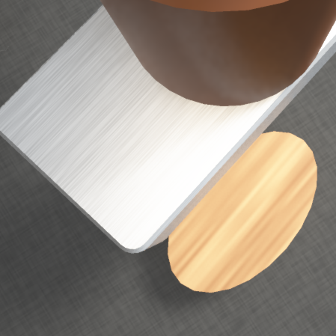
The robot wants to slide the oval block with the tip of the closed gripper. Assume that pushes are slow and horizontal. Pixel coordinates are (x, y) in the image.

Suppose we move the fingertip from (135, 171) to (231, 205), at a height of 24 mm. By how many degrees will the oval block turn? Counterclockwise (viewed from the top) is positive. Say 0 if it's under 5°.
0
